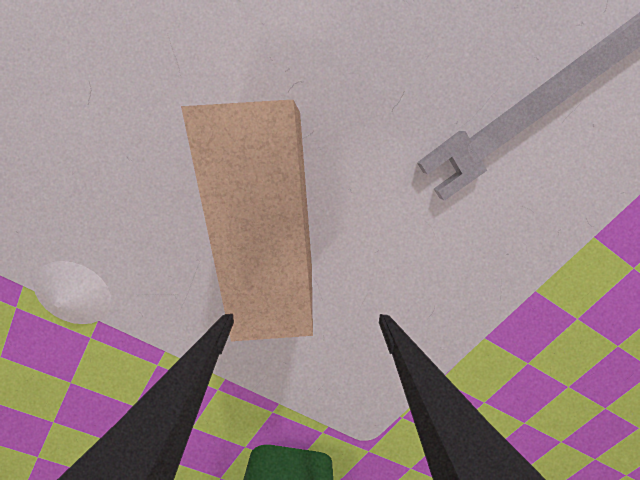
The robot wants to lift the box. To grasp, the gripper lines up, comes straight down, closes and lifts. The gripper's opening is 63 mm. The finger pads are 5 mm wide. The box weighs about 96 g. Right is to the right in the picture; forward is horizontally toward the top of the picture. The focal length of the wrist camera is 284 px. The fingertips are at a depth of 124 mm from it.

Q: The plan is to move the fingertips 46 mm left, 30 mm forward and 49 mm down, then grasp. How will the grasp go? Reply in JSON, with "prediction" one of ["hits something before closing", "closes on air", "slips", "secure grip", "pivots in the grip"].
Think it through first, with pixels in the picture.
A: Open fingertips: (165, 219) and (280, 221)
Their height above the table: 49 mm
Way in: a finger hits the box at (276, 238).
Answer: {"prediction": "hits something before closing"}
